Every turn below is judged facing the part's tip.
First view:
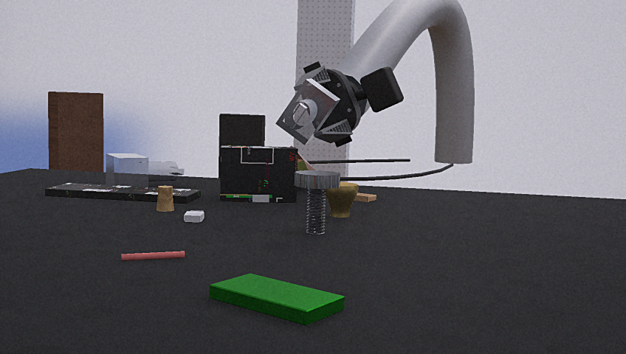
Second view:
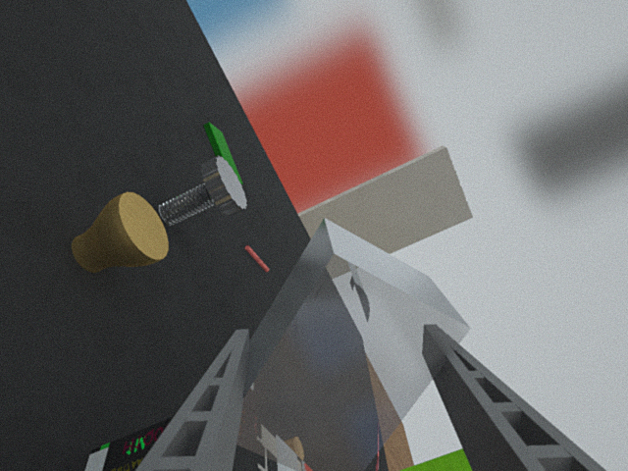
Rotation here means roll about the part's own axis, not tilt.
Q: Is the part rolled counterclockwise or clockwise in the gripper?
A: counterclockwise

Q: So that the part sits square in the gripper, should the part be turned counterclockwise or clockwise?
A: clockwise
